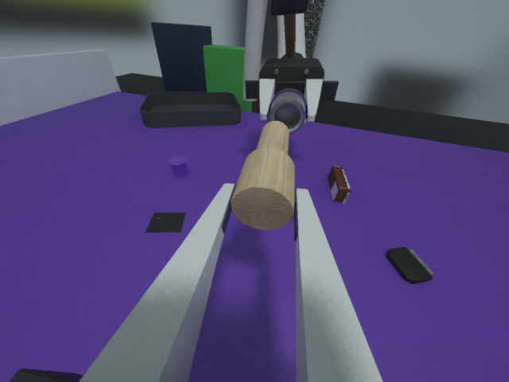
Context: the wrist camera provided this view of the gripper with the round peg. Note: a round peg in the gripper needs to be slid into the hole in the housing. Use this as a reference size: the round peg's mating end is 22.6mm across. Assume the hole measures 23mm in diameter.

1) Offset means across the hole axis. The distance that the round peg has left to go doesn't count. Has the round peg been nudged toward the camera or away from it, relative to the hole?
Away from it
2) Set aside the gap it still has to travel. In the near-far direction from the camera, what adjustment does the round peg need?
Move it nearer the camera.
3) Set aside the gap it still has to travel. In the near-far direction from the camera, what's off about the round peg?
It's too far from the camera.
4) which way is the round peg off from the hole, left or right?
left
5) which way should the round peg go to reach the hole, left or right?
right
